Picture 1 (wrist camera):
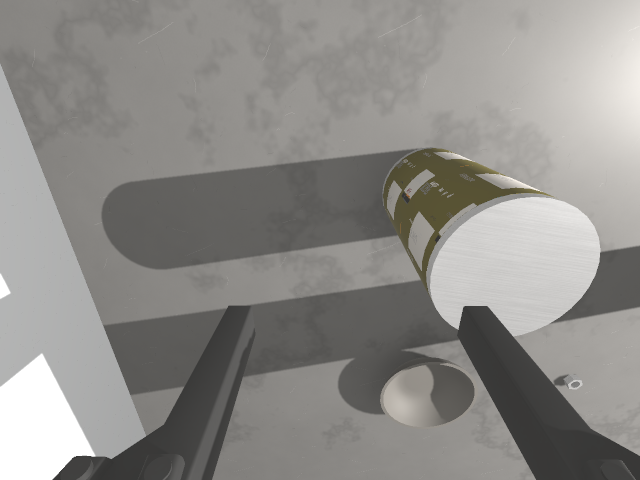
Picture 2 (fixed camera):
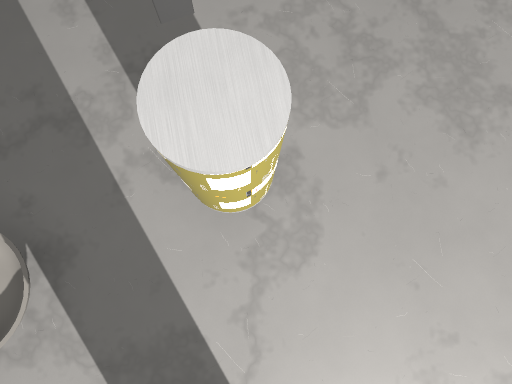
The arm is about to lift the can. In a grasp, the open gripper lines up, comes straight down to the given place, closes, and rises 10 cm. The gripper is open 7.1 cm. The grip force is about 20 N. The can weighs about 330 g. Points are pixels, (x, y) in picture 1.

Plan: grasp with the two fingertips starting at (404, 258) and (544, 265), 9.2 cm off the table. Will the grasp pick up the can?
Yes
